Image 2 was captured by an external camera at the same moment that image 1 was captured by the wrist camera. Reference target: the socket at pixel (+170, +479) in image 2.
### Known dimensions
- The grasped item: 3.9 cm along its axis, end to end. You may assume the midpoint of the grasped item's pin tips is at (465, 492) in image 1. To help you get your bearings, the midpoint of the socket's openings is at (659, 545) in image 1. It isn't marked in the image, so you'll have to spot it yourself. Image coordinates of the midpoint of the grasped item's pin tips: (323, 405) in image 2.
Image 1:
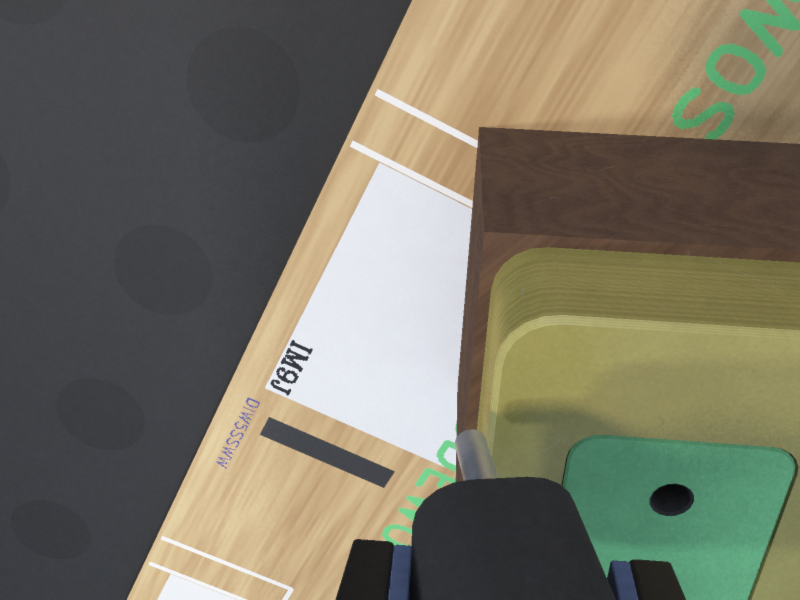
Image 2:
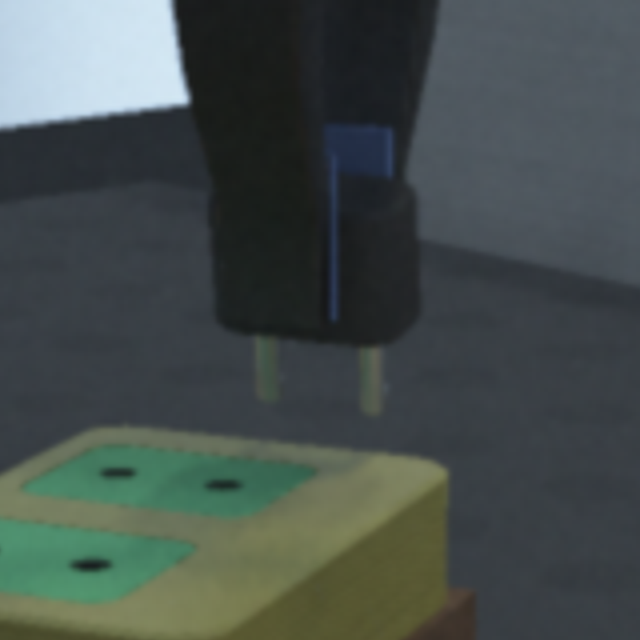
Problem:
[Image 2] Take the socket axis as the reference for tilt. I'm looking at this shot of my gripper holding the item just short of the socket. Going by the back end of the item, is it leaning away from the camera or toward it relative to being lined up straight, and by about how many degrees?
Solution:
Toward the camera, 10°
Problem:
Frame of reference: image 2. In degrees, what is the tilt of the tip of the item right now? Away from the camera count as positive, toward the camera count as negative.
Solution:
+10°
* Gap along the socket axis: 6 mm
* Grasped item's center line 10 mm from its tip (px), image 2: (320, 350)
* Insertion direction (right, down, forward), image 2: [0.01, 0.98, 0.20]
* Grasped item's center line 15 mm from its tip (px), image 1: (485, 573)
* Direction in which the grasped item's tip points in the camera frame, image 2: [0.06, 0.93, 0.36]
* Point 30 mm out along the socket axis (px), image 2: (168, 299)
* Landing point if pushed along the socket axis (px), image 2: (323, 441)
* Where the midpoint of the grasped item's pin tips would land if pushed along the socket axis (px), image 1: (465, 463)
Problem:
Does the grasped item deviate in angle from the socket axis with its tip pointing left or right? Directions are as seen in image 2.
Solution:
Right
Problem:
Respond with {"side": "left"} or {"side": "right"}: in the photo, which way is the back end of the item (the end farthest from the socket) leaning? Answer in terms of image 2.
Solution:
{"side": "left"}
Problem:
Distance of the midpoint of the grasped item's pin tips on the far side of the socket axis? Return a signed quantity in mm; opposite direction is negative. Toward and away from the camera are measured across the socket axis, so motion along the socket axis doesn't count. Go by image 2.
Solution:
+23
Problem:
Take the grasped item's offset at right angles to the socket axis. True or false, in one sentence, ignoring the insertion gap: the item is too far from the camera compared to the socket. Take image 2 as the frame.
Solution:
True, it is too far from the camera.
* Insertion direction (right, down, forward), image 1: [0.08, -0.48, 0.87]
